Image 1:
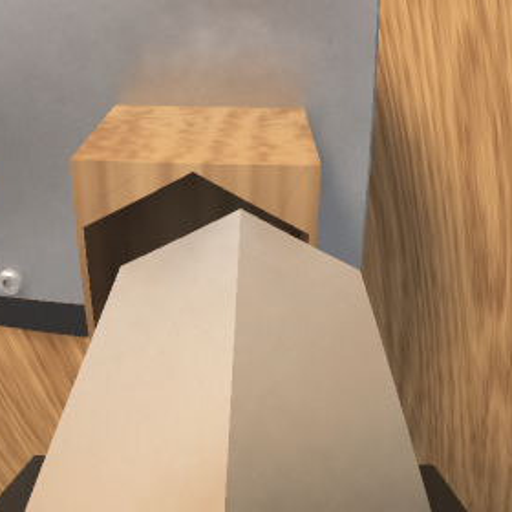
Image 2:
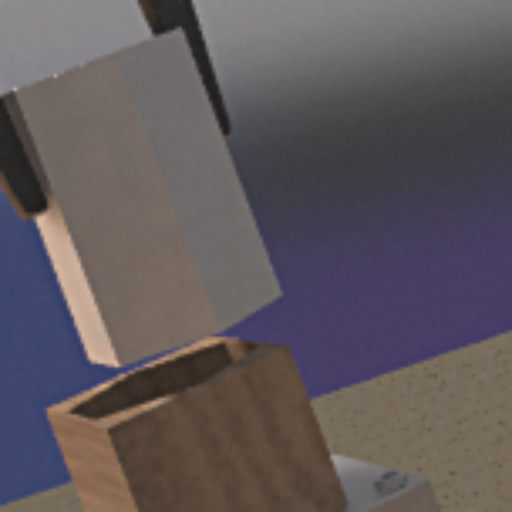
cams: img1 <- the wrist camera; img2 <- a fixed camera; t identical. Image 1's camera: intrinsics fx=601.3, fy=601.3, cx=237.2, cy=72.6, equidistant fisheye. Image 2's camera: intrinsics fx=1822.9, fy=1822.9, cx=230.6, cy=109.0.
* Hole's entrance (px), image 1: [195, 287]
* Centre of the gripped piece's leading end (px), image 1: [239, 326]
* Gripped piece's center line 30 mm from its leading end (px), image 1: [233, 471]
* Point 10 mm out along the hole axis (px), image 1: [189, 322]
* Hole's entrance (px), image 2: [162, 378]
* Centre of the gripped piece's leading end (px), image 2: [185, 328]
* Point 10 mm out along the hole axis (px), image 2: [144, 332]
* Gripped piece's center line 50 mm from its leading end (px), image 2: [95, 92]
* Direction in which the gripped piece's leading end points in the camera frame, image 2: [0.35, 0.93, 0.05]
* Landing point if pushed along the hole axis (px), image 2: [199, 364]
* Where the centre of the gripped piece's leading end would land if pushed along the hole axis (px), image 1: [240, 299]

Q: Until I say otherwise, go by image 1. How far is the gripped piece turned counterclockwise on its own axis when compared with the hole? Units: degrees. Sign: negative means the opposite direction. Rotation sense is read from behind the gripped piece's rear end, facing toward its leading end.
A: 0

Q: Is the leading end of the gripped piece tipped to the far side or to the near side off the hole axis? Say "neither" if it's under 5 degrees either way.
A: neither

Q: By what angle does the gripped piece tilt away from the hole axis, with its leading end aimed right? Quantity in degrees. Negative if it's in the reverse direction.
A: 0

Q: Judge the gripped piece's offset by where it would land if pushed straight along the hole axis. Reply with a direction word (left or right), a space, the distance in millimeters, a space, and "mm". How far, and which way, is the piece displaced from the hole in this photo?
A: right 7.6 mm

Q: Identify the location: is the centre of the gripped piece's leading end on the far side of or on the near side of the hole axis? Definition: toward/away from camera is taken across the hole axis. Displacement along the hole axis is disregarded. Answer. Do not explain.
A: Far side

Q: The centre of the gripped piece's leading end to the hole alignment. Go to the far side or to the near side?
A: Near side

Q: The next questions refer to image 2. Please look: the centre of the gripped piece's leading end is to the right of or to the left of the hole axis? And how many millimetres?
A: Right, 7.8 mm

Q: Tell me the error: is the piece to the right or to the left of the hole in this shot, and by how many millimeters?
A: To the right, 7.8 millimeters
